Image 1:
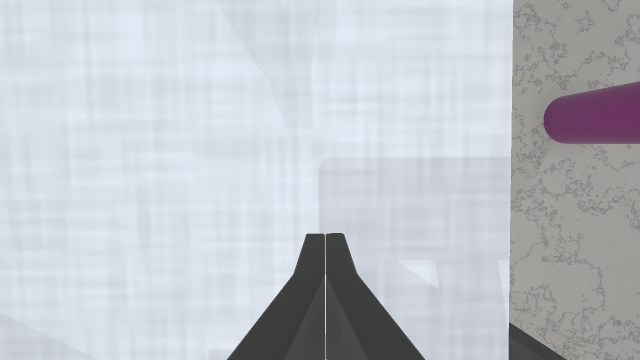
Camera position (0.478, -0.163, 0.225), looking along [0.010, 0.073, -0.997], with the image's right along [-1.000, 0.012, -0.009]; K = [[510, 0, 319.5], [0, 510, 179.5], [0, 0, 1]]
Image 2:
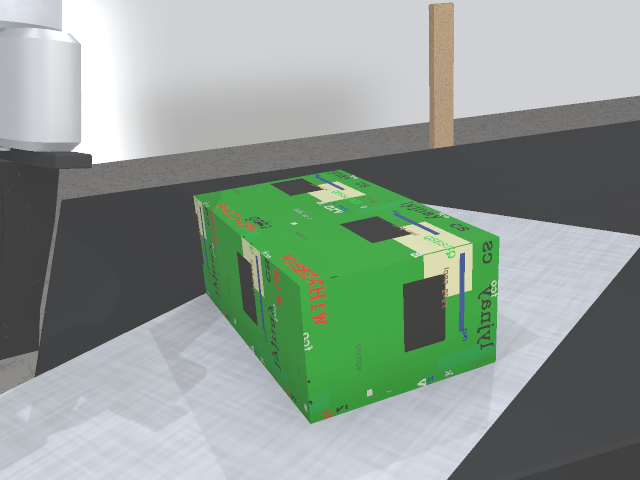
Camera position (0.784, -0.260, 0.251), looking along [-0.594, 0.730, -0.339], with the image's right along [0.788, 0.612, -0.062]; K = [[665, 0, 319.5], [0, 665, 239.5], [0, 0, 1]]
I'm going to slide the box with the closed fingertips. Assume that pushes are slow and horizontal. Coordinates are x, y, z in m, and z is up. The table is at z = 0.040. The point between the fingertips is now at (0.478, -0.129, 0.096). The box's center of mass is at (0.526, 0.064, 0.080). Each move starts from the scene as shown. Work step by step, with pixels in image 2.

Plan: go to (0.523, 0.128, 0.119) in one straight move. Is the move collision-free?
Path of the gripper's tip: (13, 352) to (374, 189)
Height above the table: 0.056 m to 0.079 m
After 0.124 m, a finger hits the box at (239, 234).
Answer: No

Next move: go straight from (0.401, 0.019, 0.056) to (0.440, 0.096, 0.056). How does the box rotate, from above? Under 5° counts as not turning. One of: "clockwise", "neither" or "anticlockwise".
Center of mass: (328, 270)
Path: (160, 288) to (268, 264)
Looking along the push, its line passes 0.091 m left of the center of mass.
Pushing on the left turns it clockwise.
Answer: clockwise

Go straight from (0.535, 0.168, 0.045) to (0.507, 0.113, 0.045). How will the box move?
Center of mass: (328, 270)
Path: (418, 268) to (350, 286)
Looking along the push, its line passes 0.040 m right of the center of mass.
Pushing on the right turns it counterclockwise.
Answer: It slides, and turns counterclockwise by about 15° (seen from above).

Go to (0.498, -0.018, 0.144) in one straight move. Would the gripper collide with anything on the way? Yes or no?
Path of the gripper's tip: (13, 352) to (197, 206)
Height above the table: 0.056 m to 0.104 m
Nothing is in the way.
Answer: No

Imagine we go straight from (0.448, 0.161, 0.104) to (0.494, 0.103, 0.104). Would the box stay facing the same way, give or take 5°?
Center of mass: (328, 270)
Path: (322, 187) to (323, 213)
Looking along the push, its line passes 0.002 m right of the center of mass.
That leaves almost no lever to turn it.
Answer: Yes.
